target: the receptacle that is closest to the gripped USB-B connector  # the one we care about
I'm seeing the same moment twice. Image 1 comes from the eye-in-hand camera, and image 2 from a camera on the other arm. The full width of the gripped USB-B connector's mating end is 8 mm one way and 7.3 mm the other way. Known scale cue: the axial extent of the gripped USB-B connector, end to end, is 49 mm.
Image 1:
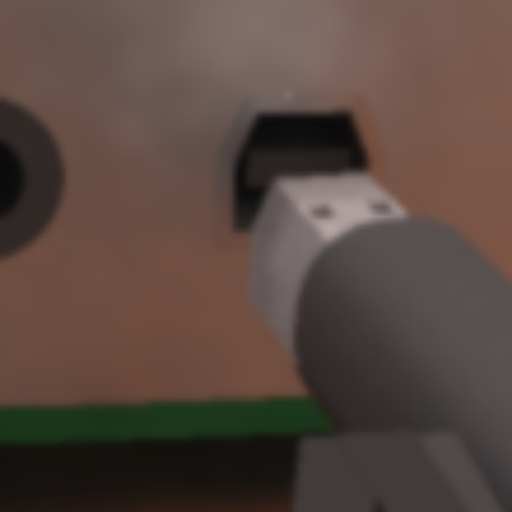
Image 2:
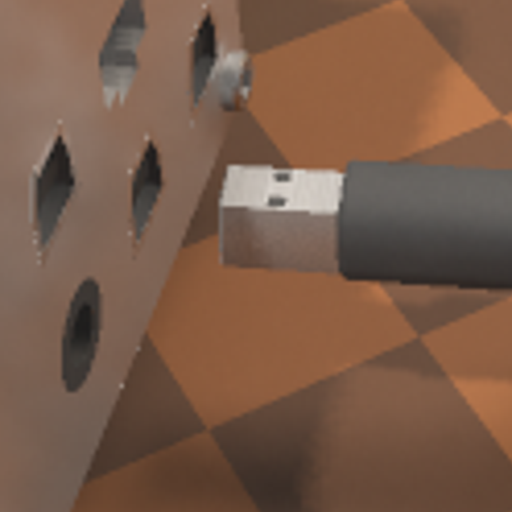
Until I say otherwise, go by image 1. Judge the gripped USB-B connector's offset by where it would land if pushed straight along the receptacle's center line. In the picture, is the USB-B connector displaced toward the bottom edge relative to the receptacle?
Yes
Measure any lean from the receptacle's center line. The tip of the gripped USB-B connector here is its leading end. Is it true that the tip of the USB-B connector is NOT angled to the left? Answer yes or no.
no
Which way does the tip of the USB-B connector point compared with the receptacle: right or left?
Left
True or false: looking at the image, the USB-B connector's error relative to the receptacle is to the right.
False
